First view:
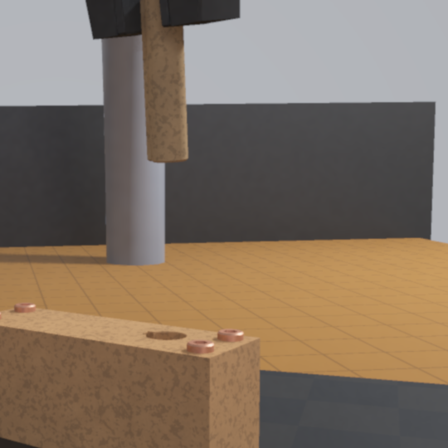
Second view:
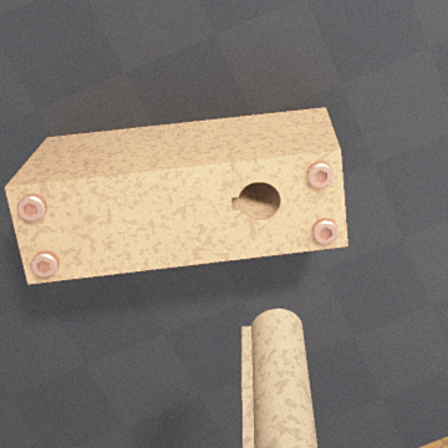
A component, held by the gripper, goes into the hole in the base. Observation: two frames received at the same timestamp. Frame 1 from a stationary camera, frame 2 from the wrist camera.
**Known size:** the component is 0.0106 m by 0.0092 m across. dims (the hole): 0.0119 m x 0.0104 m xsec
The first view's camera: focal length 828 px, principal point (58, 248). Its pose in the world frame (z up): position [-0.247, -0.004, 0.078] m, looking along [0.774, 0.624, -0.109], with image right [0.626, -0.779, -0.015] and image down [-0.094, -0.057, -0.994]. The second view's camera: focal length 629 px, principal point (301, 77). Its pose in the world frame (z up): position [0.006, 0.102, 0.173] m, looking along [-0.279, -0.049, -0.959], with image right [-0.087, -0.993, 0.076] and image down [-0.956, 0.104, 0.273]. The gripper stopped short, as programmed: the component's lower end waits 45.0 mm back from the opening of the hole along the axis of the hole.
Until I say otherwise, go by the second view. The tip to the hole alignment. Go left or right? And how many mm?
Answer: left, 2.5 mm
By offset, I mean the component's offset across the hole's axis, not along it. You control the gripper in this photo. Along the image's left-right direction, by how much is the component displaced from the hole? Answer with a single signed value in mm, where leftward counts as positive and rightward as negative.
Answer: -2.5 mm
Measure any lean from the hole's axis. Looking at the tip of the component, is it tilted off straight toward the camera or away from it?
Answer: Toward
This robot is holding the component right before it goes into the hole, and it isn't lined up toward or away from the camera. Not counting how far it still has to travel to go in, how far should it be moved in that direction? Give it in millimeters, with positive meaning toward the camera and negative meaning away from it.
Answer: +1.8 mm
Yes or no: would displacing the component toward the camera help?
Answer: Yes
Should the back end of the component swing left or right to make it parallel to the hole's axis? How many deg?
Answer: left, 1 degree
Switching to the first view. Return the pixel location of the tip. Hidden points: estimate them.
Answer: (169, 161)
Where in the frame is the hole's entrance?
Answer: (165, 335)
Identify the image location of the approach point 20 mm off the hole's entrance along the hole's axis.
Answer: (165, 258)
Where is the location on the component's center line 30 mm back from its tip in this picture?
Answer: (164, 37)
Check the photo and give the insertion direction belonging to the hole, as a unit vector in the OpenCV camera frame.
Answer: [0.01, 0.99, 0.11]
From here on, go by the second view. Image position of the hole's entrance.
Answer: (259, 201)
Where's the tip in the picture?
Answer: (276, 327)
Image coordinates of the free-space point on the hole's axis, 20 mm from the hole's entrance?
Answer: (260, 245)
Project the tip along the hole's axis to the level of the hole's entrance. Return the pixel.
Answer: (269, 208)
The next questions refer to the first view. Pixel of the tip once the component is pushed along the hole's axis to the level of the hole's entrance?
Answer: (169, 337)
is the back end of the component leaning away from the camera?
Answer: no
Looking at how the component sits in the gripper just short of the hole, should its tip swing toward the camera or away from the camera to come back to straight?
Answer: Its tip should swing 5° toward the camera.
